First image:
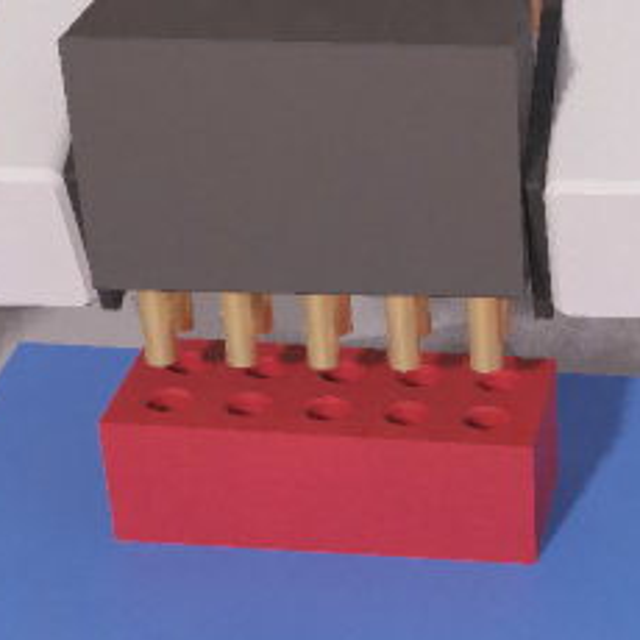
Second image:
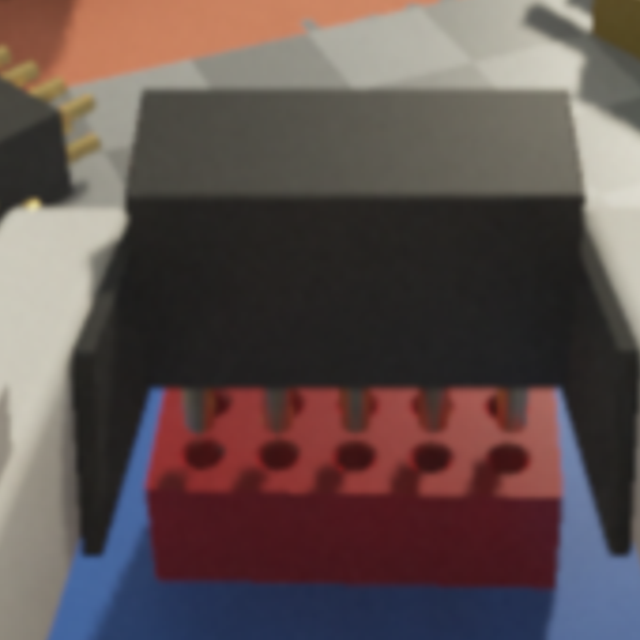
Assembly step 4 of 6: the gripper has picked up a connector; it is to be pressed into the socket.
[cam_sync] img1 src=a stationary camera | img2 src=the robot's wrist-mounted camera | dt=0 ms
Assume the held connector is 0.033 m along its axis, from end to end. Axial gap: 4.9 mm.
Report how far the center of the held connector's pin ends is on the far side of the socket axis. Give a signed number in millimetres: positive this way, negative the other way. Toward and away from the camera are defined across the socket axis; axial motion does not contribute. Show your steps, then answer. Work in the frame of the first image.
The first image: bottom at [331, 346], socket at [334, 389]
The second image: bottom at [355, 395], socket at [356, 430]
Let g be the gap along the axis, d the offset away from the first image's camera, and s the offset to the right in the first image
s ≈ 0.0 mm
In the first image it looks 4.3 mm out along the axis: 0.88 g + 0.47 d = 4.3
In the second image it looks 3.6 mm out along the axis: 0.73 g - 0.67 d - 0.12 s = 3.6
Solving: g = 4.9 mm, d = 0.0 mm
Answer: 0.0
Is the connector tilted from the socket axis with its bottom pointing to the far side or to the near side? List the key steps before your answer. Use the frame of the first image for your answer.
Bottom at [331, 346]
30 mm back along its center line: [305, 49]
If it were straight, that would be at [308, 56]
The difference has a component of 7.0 px to the far side
At about 3.84 px/mm, that's 7.0 / 3.84 = 1.8 mm
Its top leans asin(1.8 / 30) = 3° that way, so its bottom points to the near side
Answer: near side
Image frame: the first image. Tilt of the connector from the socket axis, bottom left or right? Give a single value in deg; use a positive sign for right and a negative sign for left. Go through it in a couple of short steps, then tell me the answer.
Bottom at [331, 346]
30 mm back along its center line: [305, 49]
If it were straight, that would be at [308, 56]
The difference has a component of 2.2 px left
At about 10.92 px/mm, that's 2.2 / 10.92 = 0.2 mm
Its top leans asin(0.2 / 30) = 0° that way
Answer: 0
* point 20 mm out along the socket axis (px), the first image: [319, 206]
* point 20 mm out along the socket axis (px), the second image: [352, 281]
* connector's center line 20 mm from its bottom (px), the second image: [355, 249]
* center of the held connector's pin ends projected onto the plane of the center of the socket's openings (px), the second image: [356, 430]
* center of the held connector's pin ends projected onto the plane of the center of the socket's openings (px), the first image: [334, 389]
